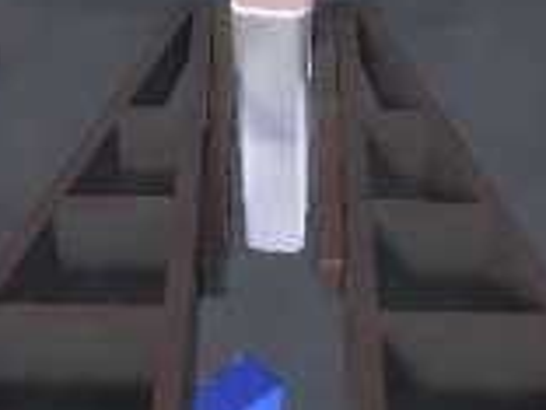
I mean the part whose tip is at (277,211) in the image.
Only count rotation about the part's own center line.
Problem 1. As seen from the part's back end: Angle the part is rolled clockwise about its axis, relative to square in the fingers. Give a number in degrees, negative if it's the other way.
4
